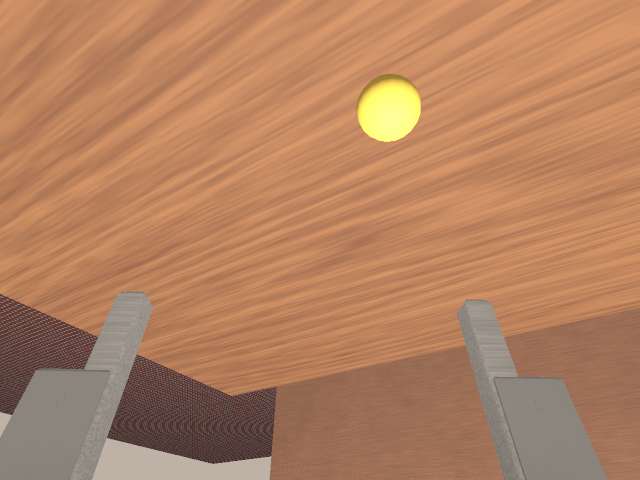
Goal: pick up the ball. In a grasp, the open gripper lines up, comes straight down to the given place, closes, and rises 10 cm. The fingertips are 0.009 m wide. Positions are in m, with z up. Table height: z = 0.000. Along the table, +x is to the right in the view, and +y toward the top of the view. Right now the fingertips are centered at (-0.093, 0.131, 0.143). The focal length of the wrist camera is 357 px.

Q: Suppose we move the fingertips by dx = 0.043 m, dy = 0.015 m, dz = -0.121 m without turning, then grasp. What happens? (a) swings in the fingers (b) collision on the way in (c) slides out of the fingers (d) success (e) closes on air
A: c

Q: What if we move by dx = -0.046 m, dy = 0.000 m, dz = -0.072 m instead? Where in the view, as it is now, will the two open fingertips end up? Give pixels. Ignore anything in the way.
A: (100, 161) and (320, 168)

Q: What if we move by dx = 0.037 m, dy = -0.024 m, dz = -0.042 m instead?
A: (282, 247) and (501, 253)

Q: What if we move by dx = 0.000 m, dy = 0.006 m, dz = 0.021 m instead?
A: (118, 350) and (484, 357)

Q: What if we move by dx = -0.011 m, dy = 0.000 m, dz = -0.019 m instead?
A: (138, 250) and (416, 257)

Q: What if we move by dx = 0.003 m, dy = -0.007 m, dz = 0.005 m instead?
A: (165, 319) and (466, 326)

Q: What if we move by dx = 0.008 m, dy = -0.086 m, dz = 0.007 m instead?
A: (225, 404) and (428, 407)

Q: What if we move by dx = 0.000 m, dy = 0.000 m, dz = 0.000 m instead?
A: (151, 295) and (458, 302)

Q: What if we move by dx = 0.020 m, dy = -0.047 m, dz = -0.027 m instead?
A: (248, 301) and (458, 306)
